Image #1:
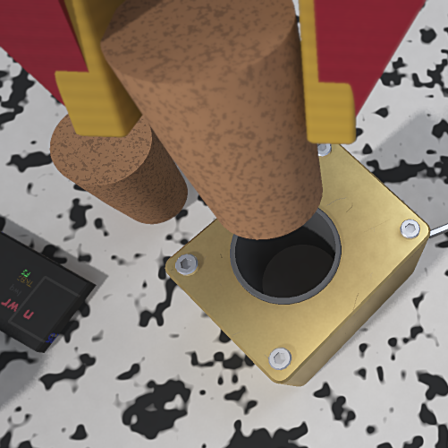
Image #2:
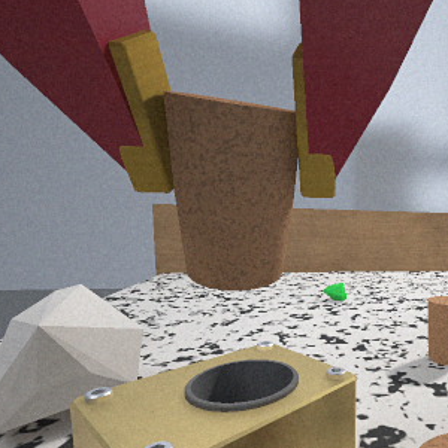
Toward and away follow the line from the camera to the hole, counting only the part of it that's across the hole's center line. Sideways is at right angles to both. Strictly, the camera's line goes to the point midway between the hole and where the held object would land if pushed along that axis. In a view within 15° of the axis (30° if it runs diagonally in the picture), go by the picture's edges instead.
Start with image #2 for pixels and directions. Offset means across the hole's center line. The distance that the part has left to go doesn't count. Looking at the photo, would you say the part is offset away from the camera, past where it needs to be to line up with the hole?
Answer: No
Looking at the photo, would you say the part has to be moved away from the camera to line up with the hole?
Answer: Yes
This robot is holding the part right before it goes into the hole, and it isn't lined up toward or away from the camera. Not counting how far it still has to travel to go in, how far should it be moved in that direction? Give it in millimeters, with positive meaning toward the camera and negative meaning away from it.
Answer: -3 mm
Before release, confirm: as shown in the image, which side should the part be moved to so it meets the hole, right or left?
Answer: Right
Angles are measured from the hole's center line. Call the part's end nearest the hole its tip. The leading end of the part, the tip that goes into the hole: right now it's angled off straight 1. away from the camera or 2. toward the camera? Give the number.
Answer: 1
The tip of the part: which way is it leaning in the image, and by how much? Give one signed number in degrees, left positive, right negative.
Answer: 2°
